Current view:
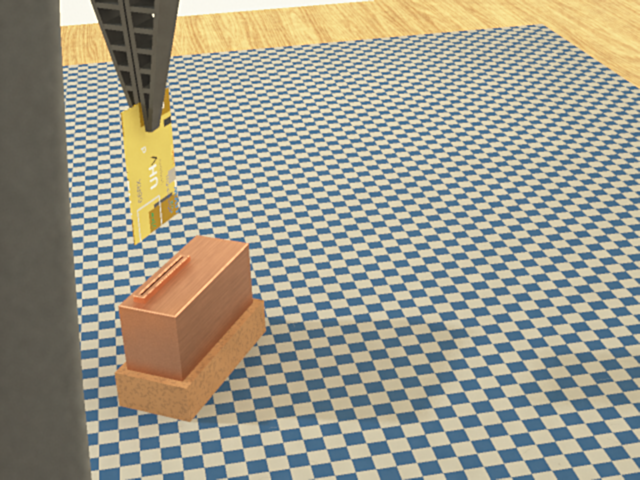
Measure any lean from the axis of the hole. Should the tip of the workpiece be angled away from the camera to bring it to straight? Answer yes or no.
yes
